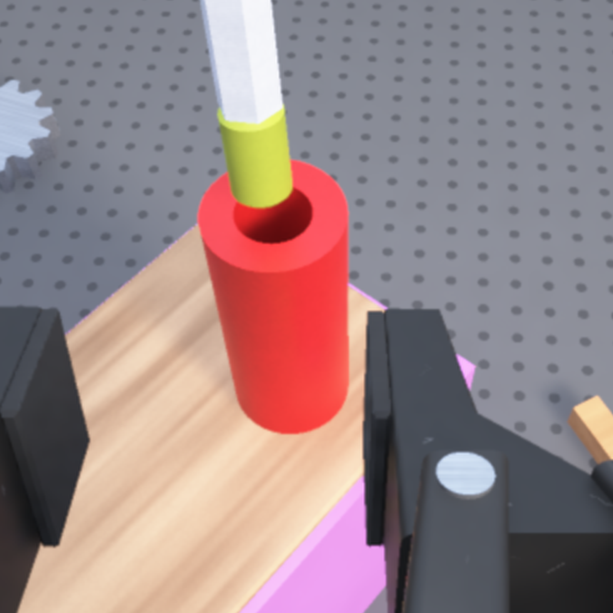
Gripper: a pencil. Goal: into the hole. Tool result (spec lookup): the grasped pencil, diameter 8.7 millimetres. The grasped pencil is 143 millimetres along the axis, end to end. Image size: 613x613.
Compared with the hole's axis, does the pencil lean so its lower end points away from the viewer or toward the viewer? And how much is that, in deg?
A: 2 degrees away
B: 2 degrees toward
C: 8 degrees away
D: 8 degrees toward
D
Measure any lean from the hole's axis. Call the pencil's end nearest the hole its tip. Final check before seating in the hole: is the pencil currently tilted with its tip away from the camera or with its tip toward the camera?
It is tilted with its tip 8° toward the camera.
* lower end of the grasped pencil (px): [262, 192]
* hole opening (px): [273, 213]
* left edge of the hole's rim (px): [233, 217]
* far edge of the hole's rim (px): [269, 183]
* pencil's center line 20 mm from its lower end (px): [244, 64]
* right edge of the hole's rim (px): [313, 209]
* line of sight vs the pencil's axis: 51 degrees
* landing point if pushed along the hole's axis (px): [265, 214]
